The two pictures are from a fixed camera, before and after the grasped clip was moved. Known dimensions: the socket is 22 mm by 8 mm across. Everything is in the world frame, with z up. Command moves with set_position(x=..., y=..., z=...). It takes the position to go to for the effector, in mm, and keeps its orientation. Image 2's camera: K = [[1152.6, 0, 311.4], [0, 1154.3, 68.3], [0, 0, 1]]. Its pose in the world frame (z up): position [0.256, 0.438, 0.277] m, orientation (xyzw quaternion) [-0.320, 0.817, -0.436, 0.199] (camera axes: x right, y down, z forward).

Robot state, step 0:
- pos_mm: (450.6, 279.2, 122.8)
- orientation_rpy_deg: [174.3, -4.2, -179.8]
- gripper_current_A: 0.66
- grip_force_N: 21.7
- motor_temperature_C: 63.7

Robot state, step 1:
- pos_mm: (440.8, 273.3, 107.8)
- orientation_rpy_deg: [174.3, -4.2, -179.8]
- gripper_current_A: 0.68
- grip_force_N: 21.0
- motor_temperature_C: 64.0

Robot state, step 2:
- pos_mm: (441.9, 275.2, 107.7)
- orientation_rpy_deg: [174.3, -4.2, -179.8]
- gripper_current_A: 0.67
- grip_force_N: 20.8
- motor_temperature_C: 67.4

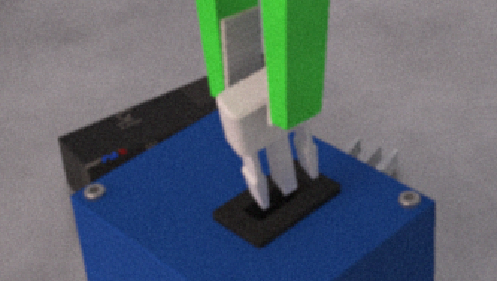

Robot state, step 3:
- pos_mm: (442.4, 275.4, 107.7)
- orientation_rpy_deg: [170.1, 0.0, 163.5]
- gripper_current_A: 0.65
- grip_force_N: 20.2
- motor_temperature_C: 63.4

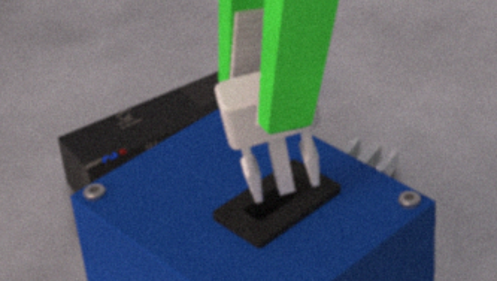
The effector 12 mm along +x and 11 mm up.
set_position(x=454.4, y=275.4, z=118.7)
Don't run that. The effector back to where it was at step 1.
set_position(x=440.8, y=273.3, z=107.8)
